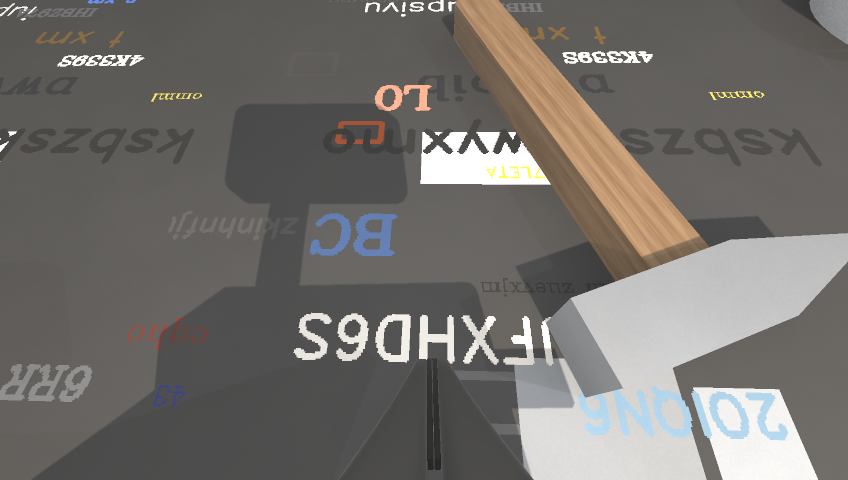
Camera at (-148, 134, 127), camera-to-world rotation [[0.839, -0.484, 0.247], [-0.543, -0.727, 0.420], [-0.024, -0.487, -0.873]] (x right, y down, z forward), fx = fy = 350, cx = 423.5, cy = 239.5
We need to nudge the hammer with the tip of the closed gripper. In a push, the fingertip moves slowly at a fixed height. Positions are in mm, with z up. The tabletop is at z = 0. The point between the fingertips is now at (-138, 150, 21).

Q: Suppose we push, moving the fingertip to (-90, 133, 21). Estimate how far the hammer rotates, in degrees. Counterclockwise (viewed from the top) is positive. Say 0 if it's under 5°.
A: 0

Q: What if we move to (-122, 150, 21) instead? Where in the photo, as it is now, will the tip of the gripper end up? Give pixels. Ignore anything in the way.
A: (477, 331)

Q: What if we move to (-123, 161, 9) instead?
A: (452, 315)
